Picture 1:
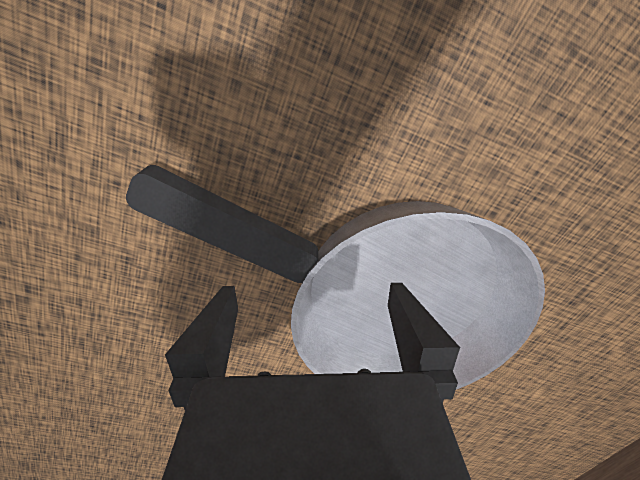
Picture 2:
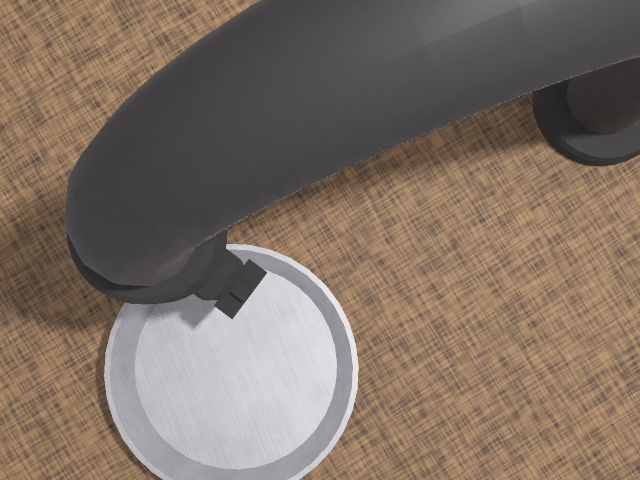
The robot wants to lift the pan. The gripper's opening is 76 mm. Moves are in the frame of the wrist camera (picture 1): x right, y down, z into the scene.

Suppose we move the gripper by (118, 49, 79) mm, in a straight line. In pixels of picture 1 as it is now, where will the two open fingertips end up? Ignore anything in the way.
(424, 344) and (525, 342)

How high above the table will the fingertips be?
23 mm

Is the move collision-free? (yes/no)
no

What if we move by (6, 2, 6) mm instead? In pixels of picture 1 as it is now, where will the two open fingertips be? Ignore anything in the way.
(252, 298) and (398, 295)

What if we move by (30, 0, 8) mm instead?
(298, 294) and (443, 291)

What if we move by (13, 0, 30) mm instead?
(271, 289) and (399, 286)

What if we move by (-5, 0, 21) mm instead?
(236, 290) and (371, 287)

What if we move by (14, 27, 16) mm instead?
(270, 341) and (409, 338)

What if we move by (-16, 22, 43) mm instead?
(228, 319) and (349, 317)

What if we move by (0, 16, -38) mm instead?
(210, 357) and (410, 352)

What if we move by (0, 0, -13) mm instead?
(229, 302) and (395, 298)
